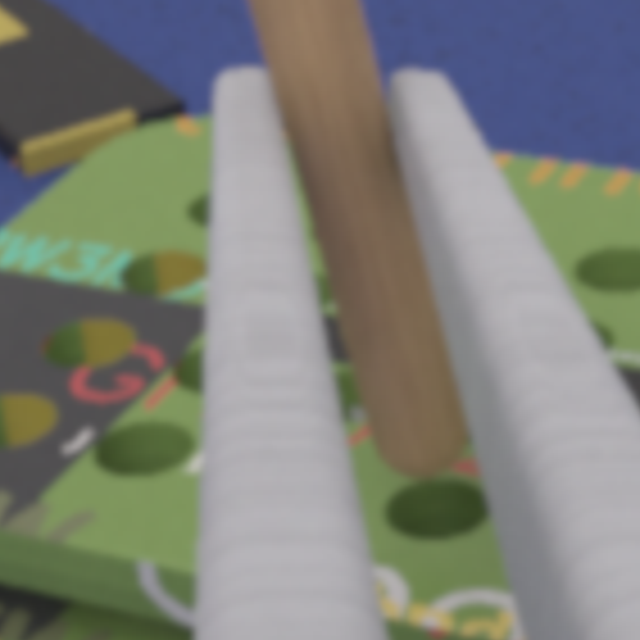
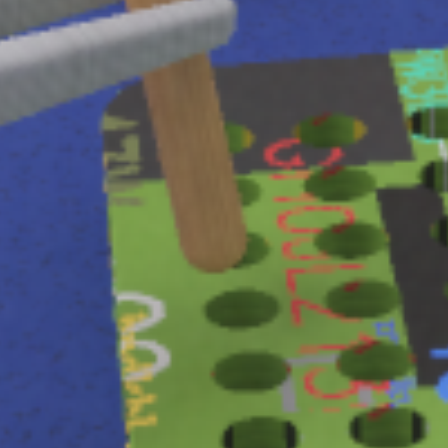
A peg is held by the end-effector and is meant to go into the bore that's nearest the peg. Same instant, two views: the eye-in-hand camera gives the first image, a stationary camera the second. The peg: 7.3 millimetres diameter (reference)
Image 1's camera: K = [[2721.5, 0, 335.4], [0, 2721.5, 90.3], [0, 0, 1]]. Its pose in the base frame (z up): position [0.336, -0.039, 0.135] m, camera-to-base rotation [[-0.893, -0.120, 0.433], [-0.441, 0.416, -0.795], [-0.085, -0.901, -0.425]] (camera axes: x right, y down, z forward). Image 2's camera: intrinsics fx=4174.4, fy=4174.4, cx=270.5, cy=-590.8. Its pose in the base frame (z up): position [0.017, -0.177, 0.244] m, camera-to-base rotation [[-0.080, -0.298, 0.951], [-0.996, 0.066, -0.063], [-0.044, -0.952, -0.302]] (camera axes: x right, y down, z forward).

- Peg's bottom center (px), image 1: (429, 466)
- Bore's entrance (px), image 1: (437, 509)
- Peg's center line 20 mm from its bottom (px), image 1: (371, 252)
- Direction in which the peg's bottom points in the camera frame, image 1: [0.22, 0.84, 0.50]
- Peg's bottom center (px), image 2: (220, 269)
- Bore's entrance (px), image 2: (241, 309)
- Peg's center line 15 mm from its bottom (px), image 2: (191, 141)
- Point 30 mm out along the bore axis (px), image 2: (228, 56)
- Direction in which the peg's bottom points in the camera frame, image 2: [0.20, 0.95, 0.23]
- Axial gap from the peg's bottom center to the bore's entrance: 5.4 mm
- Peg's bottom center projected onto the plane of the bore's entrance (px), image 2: (222, 314)
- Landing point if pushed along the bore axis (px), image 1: (434, 526)
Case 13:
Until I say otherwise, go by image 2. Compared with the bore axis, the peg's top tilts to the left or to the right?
Left
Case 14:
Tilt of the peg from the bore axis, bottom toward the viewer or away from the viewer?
Toward
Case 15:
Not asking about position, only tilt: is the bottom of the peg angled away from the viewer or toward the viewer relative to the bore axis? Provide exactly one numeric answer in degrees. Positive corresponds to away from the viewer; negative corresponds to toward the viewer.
-4.5
